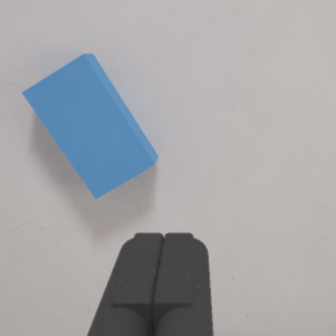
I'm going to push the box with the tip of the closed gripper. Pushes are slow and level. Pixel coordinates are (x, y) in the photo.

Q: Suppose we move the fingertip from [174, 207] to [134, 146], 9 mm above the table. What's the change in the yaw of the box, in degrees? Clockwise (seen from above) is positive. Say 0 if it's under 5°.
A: -9

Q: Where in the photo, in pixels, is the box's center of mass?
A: [94, 126]
